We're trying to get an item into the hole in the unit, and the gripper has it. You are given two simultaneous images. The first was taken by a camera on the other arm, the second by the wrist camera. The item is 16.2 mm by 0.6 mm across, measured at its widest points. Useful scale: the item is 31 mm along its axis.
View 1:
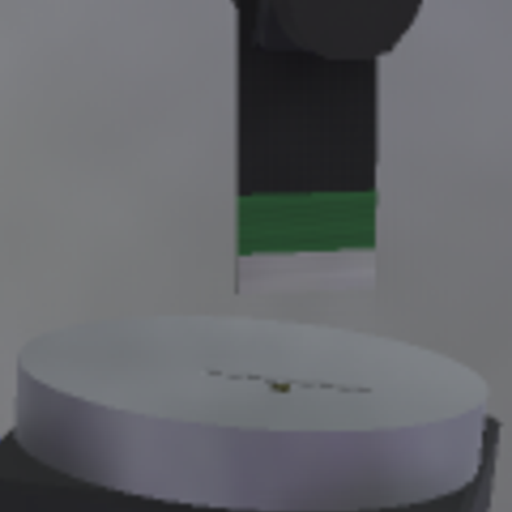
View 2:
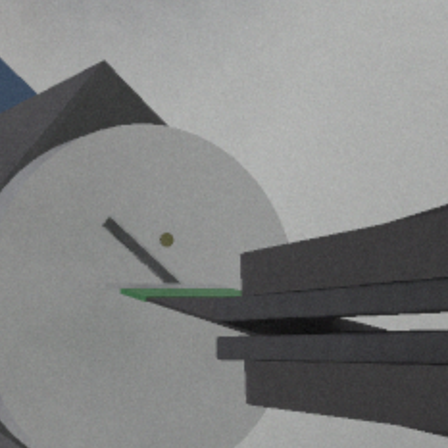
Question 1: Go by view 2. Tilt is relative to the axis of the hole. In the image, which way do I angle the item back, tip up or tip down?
Tip down
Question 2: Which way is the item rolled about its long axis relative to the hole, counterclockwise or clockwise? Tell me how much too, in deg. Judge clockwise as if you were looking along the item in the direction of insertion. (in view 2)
Counterclockwise, 38°
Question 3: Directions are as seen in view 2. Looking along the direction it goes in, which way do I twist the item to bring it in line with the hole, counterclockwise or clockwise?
Twist it 38° clockwise.
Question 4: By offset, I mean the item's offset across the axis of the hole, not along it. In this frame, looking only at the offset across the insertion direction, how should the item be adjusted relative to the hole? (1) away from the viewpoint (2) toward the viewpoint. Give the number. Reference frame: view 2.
1
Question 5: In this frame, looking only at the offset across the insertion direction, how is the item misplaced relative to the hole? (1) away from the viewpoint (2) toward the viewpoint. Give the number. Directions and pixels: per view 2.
2
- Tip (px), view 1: (307, 290)
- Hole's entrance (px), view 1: (287, 380)
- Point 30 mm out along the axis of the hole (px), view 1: (314, 84)
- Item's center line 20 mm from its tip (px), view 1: (308, 92)
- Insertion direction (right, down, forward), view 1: [-0.06, 0.93, 0.37]
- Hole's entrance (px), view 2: (151, 261)
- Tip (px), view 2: (161, 285)
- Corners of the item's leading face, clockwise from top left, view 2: (105, 283), (213, 283), (213, 288), (105, 288)
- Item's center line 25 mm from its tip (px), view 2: (288, 322)
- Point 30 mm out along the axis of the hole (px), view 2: (288, 255)
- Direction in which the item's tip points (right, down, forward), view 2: [-0.55, -0.09, 0.83]
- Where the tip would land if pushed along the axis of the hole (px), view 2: (129, 285)
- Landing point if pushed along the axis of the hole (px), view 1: (299, 371)
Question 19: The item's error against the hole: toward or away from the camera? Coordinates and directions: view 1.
Away
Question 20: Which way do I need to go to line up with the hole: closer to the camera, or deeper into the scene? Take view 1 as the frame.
Closer to the camera.
